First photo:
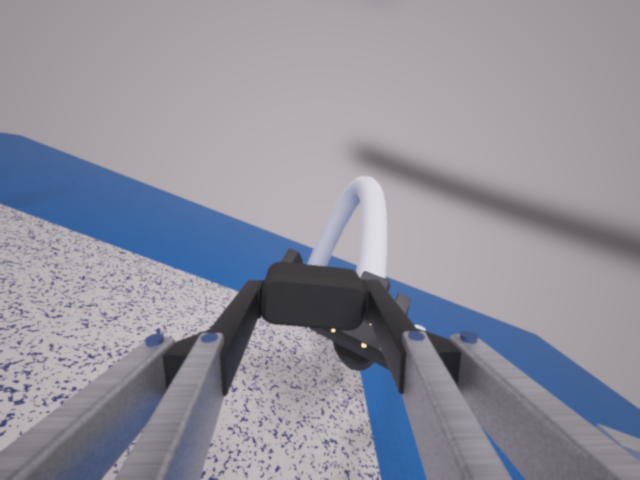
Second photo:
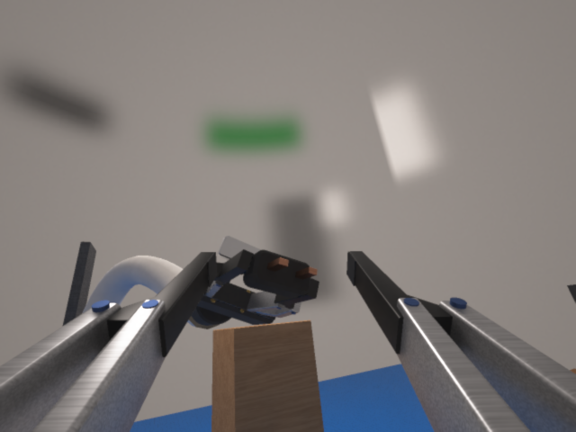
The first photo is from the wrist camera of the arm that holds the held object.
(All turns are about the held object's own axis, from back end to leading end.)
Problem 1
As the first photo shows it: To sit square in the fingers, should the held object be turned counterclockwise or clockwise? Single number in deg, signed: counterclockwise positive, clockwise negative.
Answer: 7
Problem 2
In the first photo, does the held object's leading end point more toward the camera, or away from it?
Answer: away
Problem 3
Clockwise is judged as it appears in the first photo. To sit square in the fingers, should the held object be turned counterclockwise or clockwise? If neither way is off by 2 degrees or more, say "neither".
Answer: counterclockwise
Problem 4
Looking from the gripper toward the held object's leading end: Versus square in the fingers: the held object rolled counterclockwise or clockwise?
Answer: clockwise
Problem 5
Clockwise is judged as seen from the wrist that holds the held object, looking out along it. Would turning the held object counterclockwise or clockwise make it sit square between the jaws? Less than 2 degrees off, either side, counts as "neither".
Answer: counterclockwise
